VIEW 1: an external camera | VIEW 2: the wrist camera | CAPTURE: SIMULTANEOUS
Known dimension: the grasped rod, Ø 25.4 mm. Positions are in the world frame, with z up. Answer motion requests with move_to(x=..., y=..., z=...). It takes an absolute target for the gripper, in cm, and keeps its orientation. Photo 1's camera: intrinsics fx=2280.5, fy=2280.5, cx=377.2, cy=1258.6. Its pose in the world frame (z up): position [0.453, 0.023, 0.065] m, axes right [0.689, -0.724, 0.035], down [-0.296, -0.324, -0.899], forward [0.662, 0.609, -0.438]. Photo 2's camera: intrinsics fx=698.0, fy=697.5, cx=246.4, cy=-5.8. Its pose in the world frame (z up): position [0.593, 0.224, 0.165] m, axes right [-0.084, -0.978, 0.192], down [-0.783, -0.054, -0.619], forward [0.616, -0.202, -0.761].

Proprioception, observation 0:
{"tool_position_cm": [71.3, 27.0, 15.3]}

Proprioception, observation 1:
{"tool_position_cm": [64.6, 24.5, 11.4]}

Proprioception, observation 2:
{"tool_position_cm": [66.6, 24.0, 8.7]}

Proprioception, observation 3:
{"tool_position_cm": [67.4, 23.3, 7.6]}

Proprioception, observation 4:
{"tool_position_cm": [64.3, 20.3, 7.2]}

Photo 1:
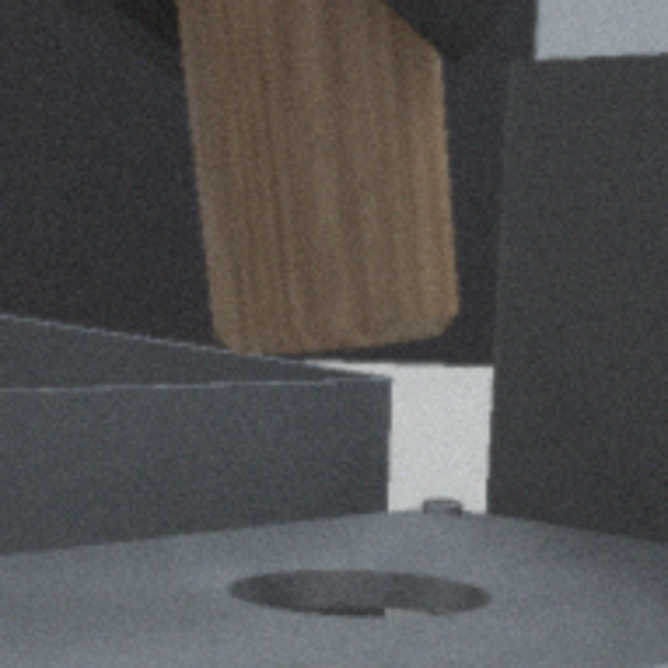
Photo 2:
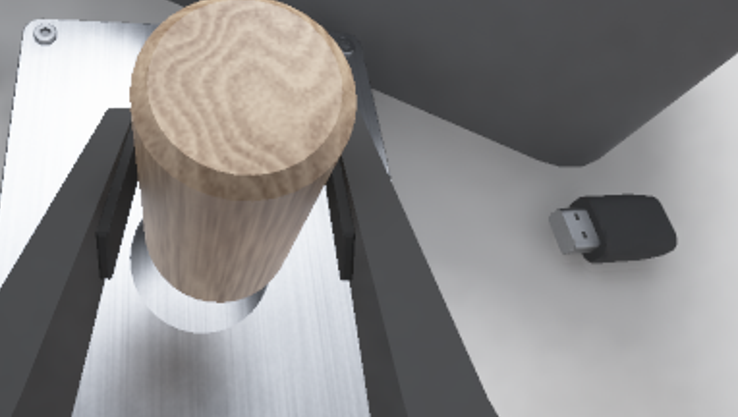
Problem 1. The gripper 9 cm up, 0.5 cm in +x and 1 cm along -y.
move_to(x=64.8, y=19.3, z=16.2)
